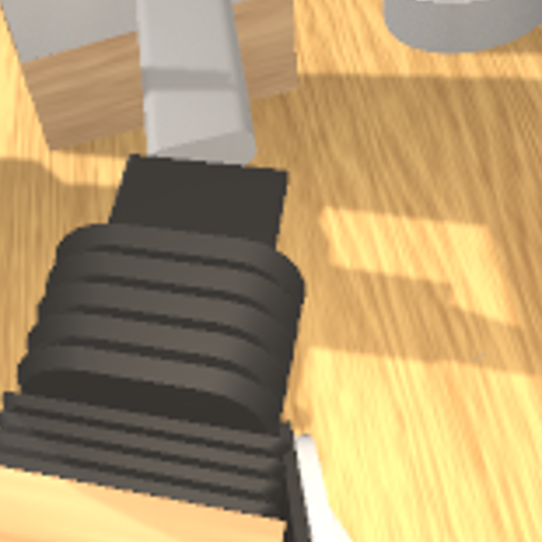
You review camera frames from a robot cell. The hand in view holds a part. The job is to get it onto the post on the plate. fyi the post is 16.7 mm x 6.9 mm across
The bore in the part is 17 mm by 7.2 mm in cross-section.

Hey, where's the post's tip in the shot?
x=201, y=157
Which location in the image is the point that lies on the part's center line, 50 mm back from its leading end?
x=126, y=499
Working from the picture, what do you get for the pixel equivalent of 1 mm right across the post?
6.5
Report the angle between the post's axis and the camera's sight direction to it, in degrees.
39.5°
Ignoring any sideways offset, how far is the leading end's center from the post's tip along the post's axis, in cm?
1.6 cm
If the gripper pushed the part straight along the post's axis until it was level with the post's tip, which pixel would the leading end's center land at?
x=196, y=122
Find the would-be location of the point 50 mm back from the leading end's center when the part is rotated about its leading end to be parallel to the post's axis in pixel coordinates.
x=241, y=491
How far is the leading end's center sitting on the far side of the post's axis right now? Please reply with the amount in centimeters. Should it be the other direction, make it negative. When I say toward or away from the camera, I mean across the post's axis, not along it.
-0.7
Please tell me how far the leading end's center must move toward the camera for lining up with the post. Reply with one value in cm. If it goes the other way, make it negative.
-0.7
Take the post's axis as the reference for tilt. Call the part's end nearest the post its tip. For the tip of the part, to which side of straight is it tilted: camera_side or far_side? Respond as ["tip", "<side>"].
["tip", "camera_side"]
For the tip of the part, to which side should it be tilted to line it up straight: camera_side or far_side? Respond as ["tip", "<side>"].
["tip", "far_side"]
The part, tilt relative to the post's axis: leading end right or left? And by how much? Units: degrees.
Right, 15.8°
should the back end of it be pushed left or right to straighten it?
right
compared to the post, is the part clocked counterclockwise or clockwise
clockwise
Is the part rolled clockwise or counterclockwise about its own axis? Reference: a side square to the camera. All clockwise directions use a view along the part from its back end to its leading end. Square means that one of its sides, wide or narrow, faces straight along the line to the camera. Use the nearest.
Counterclockwise
